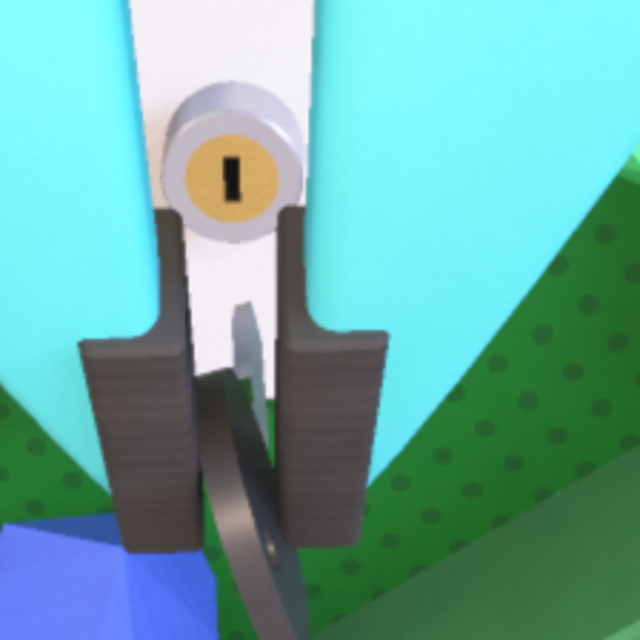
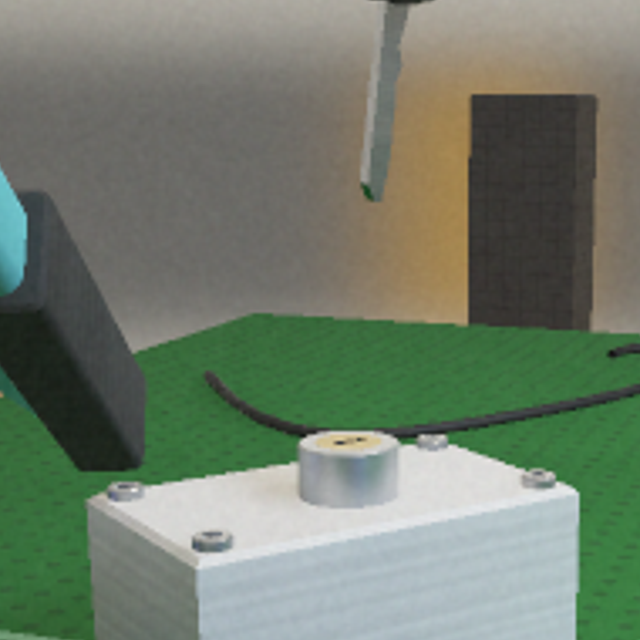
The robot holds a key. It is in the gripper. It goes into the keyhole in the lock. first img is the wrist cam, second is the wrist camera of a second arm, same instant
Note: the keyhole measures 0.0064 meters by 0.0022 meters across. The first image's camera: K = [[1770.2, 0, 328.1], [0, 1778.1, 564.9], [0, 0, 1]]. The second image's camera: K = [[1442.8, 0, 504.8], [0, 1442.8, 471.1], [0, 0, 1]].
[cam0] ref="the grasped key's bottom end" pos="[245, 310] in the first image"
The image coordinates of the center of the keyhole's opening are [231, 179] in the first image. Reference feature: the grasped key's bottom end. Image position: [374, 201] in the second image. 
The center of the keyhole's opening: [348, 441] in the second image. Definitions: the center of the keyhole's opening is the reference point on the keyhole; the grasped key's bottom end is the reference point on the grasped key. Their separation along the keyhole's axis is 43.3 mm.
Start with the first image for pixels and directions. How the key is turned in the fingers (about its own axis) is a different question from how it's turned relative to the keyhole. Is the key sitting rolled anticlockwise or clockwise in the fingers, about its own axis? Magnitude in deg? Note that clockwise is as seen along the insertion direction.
Anticlockwise, 16°
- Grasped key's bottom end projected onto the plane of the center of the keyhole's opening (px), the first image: [255, 148]
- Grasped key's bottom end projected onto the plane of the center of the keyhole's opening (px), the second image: [377, 442]
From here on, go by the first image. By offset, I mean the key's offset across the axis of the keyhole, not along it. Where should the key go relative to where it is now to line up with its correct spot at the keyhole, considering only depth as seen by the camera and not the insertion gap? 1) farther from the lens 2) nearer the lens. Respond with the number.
1
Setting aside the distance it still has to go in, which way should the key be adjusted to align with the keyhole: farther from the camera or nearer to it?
Farther
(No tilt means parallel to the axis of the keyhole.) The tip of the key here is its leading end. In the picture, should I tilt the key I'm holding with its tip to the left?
No
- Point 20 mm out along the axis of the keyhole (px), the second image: [346, 333]
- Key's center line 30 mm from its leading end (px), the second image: [392, 22]
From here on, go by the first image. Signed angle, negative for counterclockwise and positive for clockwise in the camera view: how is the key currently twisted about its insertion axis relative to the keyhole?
-16°
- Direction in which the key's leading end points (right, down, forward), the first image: [-0.06, -0.50, 0.86]
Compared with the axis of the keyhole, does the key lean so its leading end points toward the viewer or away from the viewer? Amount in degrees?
Away, 6°
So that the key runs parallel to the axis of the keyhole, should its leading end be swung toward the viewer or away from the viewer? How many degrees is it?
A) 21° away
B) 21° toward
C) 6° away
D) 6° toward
D
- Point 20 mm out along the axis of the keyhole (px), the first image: [225, 249]
